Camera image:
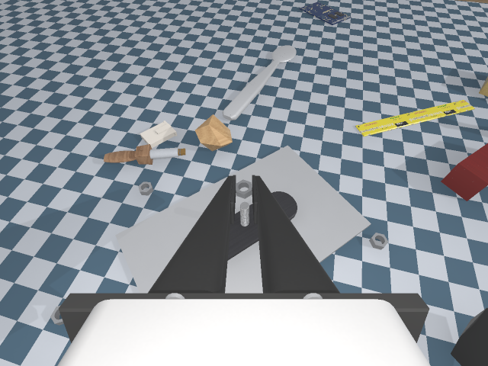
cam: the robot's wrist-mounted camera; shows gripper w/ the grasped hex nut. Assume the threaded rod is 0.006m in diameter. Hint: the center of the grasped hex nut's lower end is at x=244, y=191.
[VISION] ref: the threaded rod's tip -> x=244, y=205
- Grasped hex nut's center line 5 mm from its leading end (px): x=243, y=186
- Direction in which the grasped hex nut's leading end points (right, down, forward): [0.09, 0.59, 0.81]
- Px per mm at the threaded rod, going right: 1.6
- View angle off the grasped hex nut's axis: 34°
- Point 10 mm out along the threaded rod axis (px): x=244, y=196
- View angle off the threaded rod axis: 31°
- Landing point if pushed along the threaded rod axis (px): x=244, y=200

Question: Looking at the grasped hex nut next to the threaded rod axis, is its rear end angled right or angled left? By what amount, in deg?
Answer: Hard to tell from this view: somewhere between 8° left and 19° right. I'd look again from closer, or from another side.

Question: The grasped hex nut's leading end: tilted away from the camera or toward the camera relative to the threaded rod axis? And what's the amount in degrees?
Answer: Hard to tell from this view: probably between 17° toward and 11° away. A closer look or another angle would help.

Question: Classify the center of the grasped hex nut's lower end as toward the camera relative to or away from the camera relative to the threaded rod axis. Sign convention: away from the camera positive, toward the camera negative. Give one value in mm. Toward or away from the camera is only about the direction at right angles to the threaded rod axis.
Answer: 4
